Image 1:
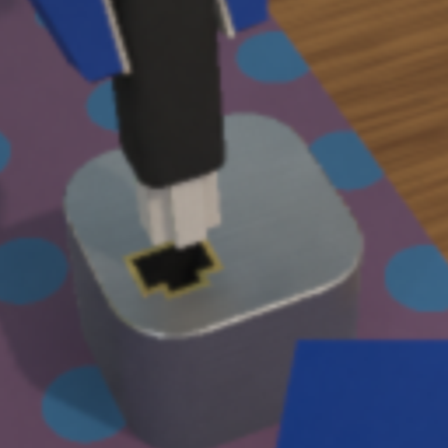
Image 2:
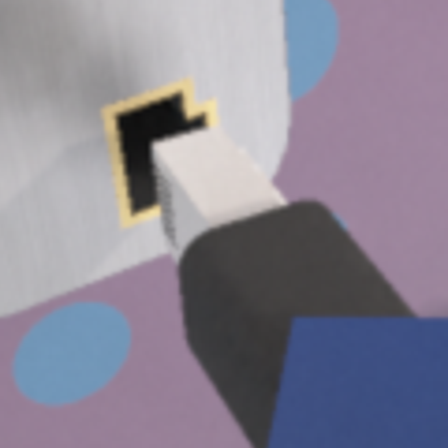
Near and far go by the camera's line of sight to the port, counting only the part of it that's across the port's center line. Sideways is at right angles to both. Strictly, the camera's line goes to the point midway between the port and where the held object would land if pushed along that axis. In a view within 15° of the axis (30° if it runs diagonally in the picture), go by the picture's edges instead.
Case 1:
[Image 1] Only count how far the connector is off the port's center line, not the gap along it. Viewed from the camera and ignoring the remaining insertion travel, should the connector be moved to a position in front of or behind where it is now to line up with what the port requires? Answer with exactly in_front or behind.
in_front

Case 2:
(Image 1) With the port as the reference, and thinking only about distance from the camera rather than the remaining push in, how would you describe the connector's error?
Further from the camera than the target

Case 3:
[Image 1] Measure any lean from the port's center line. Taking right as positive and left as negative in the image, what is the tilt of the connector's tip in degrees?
1.6°

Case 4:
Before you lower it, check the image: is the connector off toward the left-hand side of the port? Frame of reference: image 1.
No

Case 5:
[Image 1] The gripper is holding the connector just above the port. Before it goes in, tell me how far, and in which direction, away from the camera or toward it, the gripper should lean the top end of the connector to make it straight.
4.1 degrees, toward the camera
